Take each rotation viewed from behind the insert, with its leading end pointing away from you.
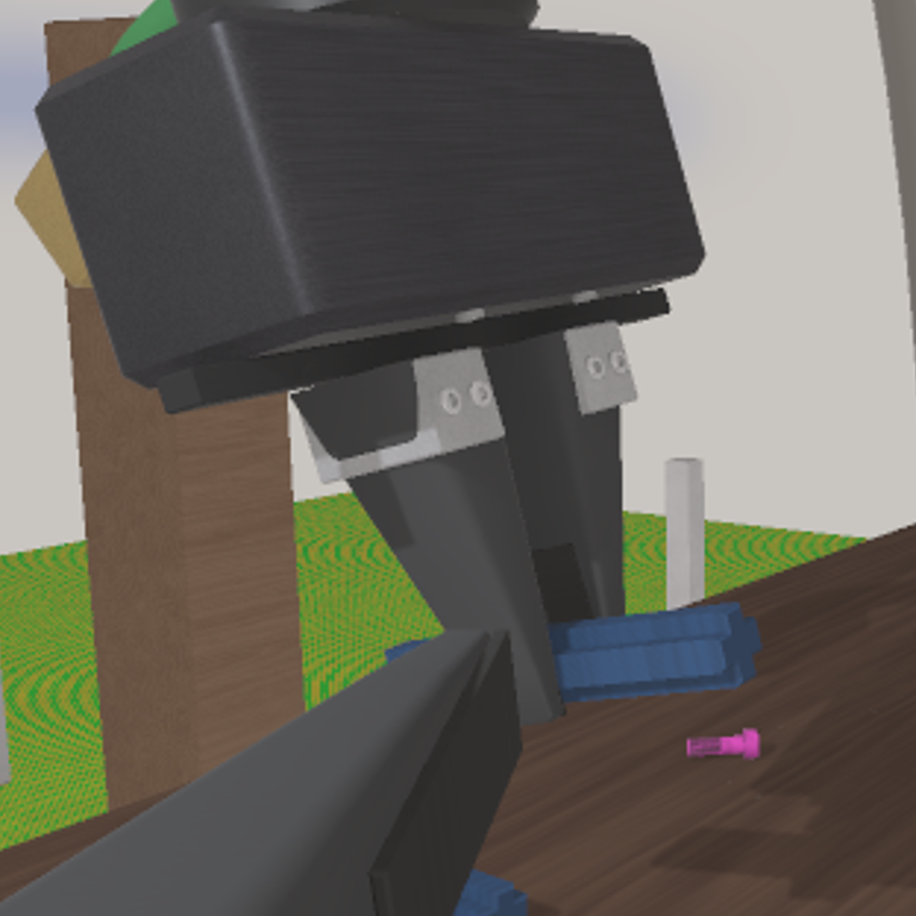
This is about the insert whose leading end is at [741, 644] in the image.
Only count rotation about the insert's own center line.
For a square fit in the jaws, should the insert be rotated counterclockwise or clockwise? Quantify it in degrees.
0.0 deg
